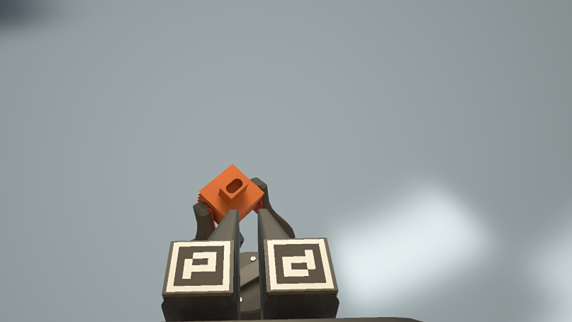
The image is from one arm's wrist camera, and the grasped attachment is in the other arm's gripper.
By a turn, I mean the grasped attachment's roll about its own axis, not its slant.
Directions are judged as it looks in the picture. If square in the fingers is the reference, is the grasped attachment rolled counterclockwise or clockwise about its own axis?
Counterclockwise

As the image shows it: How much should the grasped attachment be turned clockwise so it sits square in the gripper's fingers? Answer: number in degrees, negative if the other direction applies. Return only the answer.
16.5
